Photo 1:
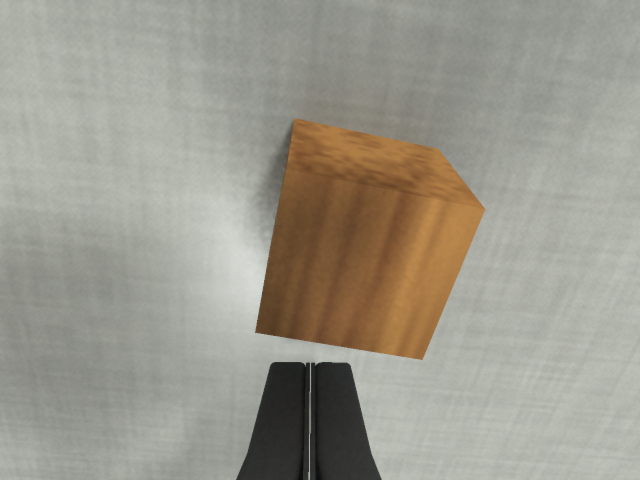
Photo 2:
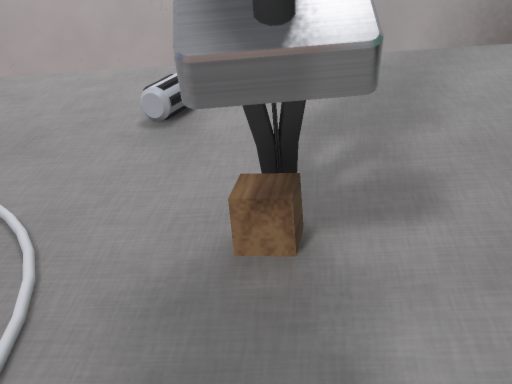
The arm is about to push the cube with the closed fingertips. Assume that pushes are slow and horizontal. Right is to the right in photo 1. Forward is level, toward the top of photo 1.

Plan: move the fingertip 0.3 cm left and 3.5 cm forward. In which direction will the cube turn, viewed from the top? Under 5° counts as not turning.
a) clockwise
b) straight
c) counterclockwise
a

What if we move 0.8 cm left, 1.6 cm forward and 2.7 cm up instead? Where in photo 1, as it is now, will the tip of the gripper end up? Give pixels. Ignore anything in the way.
[246, 461]

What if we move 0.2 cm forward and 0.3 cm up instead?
[309, 395]

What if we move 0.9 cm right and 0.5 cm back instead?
[354, 411]

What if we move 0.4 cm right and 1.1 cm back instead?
[331, 432]
